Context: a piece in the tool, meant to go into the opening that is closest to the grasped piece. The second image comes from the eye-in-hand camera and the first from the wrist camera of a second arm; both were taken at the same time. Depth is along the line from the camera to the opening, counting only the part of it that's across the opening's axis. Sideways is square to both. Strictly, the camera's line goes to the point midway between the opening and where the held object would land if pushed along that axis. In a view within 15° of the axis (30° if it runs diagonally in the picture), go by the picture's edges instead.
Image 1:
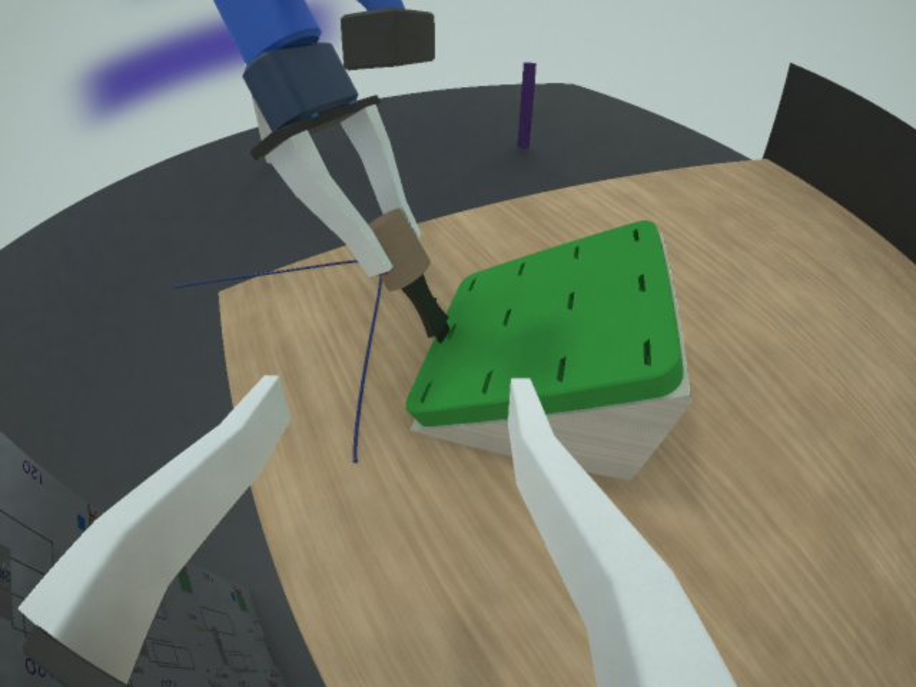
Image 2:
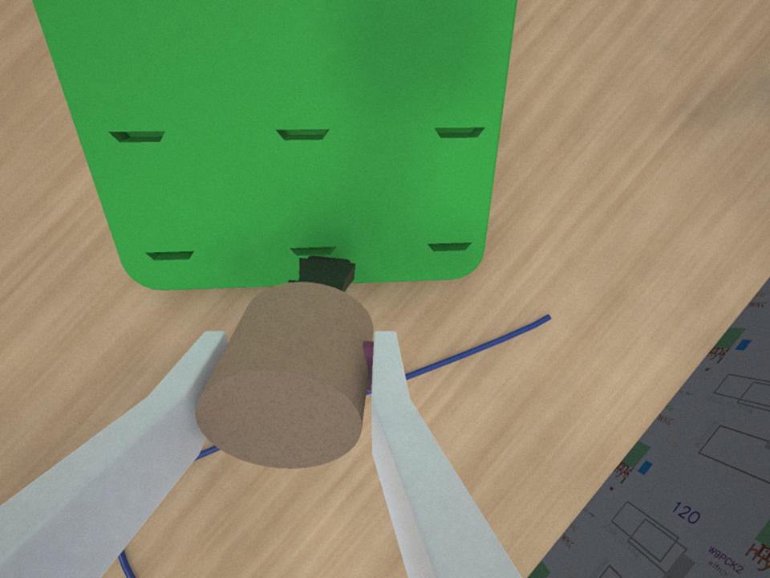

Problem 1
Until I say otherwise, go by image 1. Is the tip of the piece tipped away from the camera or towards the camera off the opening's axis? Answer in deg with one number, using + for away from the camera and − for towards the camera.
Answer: 0
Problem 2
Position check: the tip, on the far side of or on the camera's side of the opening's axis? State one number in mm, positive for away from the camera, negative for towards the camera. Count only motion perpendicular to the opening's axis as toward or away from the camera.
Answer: -2.4
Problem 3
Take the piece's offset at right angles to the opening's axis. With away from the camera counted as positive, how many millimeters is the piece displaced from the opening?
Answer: -2.4 mm
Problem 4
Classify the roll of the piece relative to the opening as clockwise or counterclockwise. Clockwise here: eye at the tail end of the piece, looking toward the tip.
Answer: clockwise
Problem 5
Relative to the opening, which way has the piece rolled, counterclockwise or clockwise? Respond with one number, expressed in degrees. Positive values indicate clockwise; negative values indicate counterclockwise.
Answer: 6
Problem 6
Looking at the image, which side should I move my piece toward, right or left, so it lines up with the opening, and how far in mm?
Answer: Right, 6.0 mm
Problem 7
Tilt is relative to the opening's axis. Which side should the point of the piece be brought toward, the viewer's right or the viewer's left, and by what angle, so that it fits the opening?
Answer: The viewer's right, 7°
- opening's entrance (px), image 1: (451,331)
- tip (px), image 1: (444,337)
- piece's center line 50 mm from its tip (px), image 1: (407,271)
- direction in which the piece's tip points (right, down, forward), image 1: [0.41, 0.76, 0.51]
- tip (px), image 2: (329,259)
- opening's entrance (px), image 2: (313,251)
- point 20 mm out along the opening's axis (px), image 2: (309,278)
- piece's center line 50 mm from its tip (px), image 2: (307,330)
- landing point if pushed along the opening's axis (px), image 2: (329,258)
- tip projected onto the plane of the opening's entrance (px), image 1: (445,338)
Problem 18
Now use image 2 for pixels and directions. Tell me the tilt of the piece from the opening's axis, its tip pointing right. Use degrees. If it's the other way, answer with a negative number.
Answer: 5
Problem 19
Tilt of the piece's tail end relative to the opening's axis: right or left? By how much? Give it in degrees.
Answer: left, 5°
